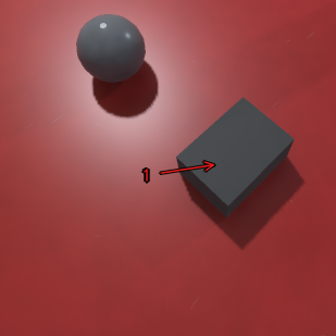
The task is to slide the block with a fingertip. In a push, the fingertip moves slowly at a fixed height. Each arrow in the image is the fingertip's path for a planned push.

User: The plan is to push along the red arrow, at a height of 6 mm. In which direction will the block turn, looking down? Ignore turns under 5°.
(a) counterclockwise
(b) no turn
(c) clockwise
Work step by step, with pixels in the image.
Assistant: The push goes from [160, 173] to [213, 164].
In the image, it goes mostly right.
The center of mass is at [234, 156]. Projected to the push's height, it's at [234, 161].
The push's line passes through the center of mass.
Pushing right, through the center of mass, slides it with almost no turn.
Answer: b
